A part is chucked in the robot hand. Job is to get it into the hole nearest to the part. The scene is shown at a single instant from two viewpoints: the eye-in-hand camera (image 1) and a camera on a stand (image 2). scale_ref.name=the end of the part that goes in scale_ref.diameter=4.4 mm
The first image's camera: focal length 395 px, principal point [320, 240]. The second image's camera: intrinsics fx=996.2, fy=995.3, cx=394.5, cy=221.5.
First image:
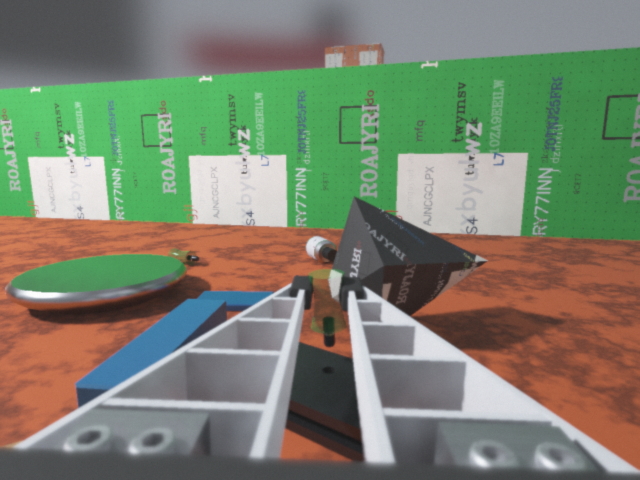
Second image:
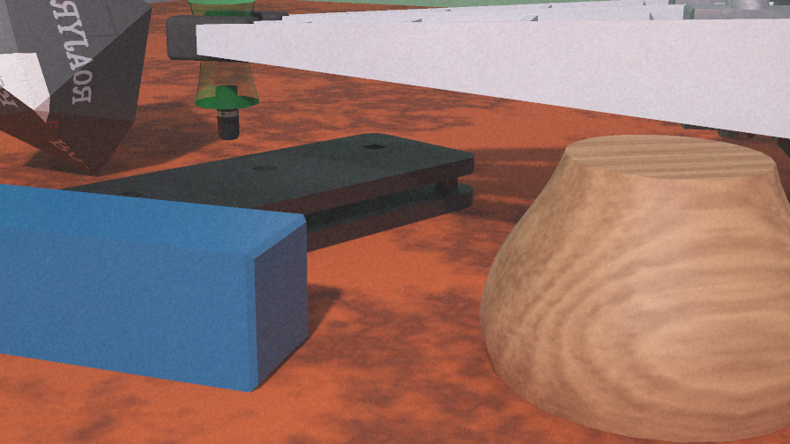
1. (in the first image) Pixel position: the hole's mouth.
[329, 370]
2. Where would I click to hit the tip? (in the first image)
[329, 345]
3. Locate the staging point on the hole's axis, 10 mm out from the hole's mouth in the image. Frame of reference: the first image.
[329, 343]
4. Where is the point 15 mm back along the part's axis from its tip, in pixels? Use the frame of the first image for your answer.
[327, 306]
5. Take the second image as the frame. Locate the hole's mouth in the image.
[265, 168]
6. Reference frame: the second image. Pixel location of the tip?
[229, 138]
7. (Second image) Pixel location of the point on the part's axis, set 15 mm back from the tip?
[225, 64]
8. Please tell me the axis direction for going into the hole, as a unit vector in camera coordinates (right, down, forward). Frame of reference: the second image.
[-0.01, 0.96, 0.29]
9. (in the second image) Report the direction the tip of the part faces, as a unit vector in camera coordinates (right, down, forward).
[-0.01, 0.94, 0.33]
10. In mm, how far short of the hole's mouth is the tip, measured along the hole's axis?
5.8 mm
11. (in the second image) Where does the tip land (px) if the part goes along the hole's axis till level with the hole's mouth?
[230, 165]
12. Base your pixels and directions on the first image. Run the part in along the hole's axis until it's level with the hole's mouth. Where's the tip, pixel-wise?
[329, 359]
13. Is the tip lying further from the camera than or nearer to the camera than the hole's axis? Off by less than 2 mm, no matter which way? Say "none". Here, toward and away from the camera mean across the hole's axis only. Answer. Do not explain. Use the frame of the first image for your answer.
Further
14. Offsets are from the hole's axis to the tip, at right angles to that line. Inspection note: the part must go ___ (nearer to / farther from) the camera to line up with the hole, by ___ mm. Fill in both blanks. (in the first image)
Nearer to, 7.6 mm
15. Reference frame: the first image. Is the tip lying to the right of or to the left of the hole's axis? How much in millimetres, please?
0.1 mm right
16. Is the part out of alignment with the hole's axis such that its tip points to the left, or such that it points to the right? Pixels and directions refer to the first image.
Right
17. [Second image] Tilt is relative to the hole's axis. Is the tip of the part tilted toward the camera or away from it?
away
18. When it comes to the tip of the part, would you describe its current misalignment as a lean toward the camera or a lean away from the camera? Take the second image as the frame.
Away
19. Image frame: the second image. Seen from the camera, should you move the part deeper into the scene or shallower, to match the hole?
Shallower
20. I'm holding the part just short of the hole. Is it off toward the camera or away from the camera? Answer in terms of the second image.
It's off away from the camera.
